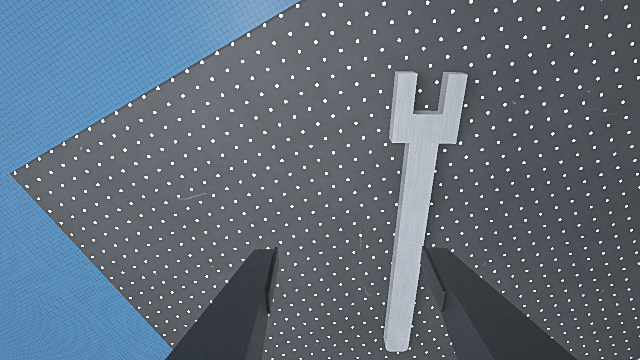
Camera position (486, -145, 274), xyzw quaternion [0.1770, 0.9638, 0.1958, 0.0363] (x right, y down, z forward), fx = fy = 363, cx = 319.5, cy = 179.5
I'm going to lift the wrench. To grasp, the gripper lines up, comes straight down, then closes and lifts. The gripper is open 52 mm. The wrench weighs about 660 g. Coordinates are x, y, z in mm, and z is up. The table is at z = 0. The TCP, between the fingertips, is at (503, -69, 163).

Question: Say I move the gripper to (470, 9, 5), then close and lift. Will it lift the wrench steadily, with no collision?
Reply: Yes
